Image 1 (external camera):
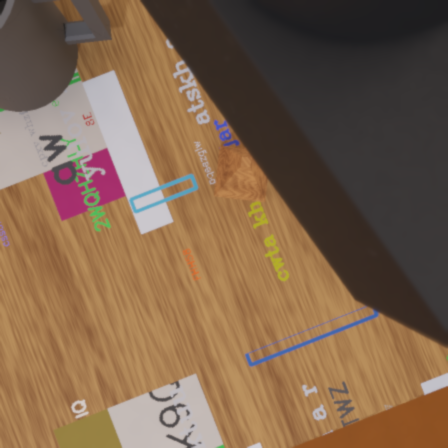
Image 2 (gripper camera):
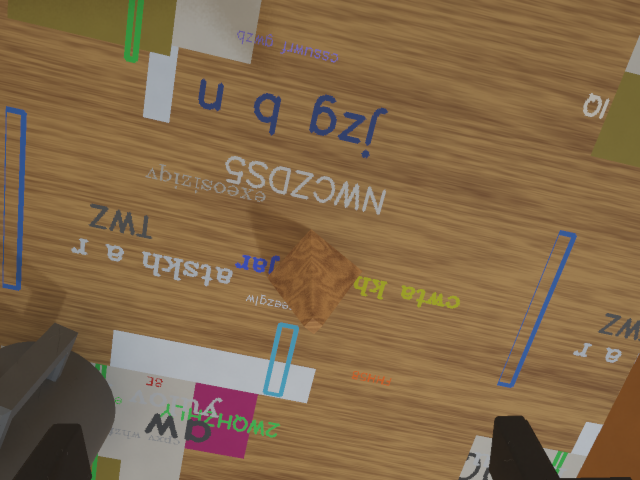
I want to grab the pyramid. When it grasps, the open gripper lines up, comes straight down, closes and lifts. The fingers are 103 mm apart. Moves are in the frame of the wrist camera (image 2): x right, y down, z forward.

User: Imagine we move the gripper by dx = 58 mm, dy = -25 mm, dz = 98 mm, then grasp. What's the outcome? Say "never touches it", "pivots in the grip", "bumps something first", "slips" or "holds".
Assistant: bumps something first

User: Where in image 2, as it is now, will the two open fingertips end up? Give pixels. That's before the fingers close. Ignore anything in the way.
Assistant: (317, 304) and (548, 300)

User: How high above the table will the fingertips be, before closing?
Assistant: 36 mm
